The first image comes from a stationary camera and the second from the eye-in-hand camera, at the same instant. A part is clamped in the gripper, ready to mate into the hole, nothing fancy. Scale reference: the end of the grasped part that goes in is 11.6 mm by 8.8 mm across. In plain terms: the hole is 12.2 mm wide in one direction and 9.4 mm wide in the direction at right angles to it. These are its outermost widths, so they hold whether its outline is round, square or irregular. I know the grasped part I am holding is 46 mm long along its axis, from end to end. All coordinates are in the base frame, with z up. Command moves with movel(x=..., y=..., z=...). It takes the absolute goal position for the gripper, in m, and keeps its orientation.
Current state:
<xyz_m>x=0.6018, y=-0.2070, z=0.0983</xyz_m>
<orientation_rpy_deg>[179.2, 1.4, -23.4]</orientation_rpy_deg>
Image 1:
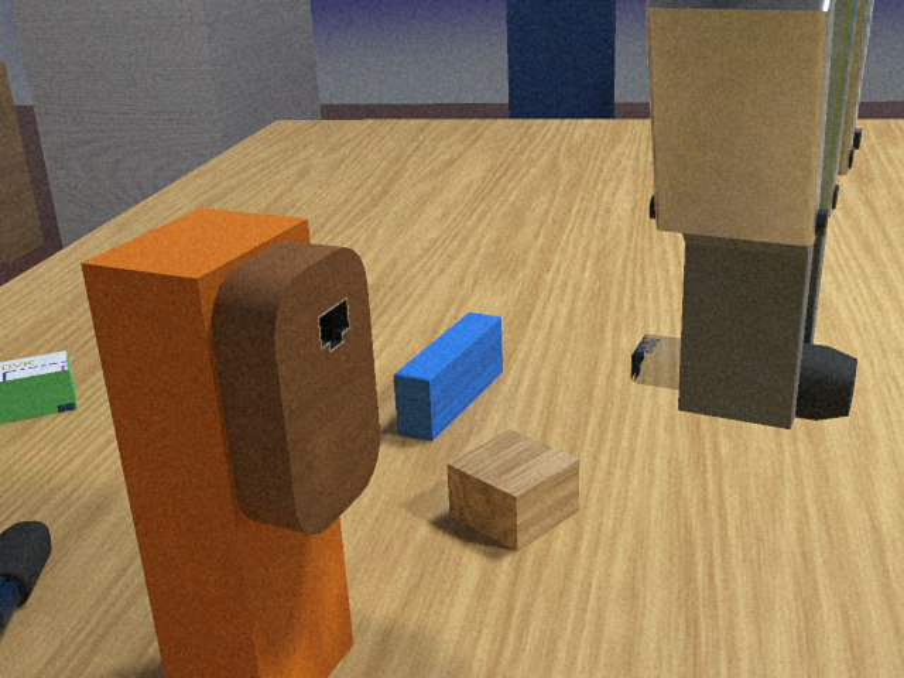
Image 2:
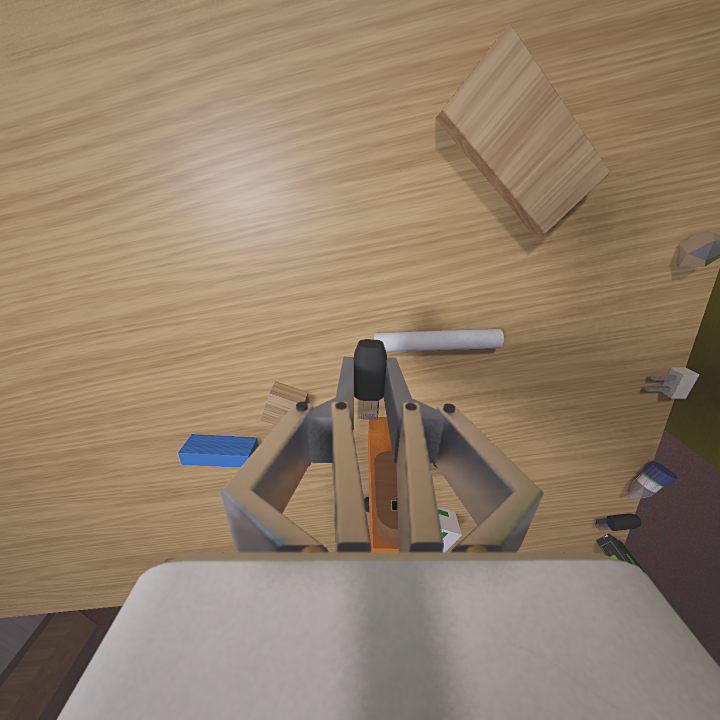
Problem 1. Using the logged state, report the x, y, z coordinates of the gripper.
x=0.6018, y=-0.2070, z=0.0983

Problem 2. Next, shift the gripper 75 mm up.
movel(x=0.6018, y=-0.2070, z=0.1733)
